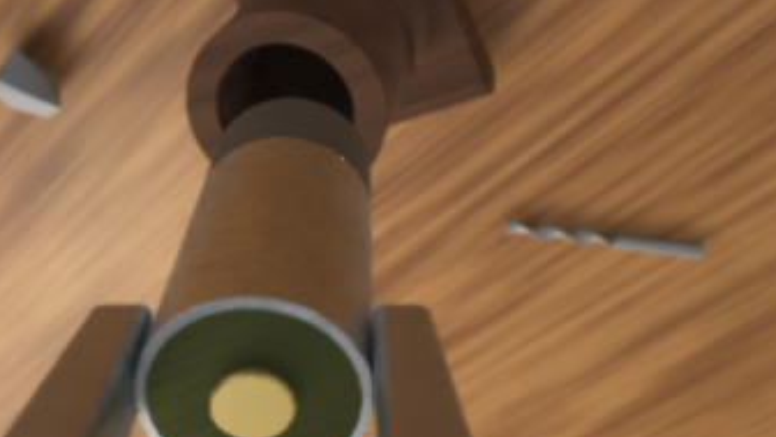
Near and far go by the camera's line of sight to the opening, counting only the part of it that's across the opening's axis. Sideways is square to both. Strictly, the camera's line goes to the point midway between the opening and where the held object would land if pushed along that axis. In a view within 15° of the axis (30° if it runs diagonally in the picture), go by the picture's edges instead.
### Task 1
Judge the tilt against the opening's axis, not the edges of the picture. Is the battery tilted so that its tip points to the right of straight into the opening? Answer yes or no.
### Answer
no

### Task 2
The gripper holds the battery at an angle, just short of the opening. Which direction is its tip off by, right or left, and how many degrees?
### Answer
Left, 9 degrees

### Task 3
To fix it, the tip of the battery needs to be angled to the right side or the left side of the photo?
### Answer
It needs to be angled to the right side.

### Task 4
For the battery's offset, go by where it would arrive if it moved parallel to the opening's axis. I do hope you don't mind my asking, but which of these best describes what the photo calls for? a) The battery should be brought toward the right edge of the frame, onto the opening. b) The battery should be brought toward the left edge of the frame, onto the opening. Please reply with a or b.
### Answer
b

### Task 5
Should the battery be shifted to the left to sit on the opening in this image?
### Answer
Yes

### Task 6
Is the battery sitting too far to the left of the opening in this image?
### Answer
No
